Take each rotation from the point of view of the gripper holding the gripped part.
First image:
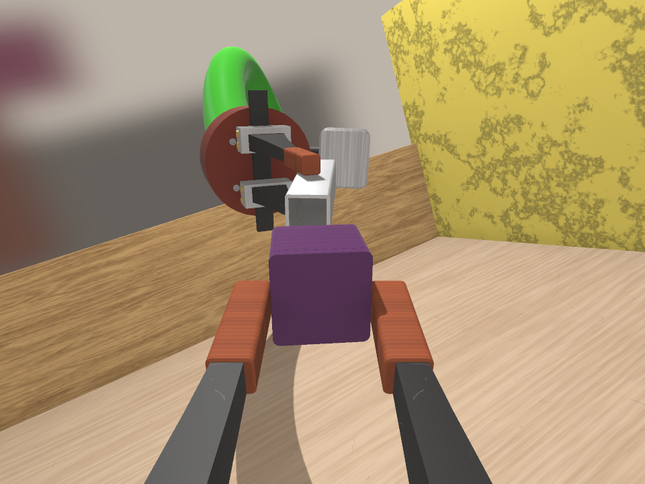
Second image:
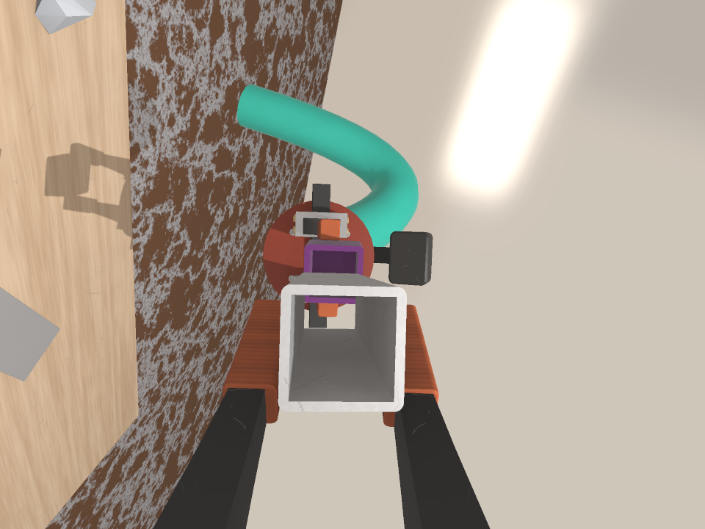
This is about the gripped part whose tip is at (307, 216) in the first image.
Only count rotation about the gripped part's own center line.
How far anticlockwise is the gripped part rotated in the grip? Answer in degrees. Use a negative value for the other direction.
1
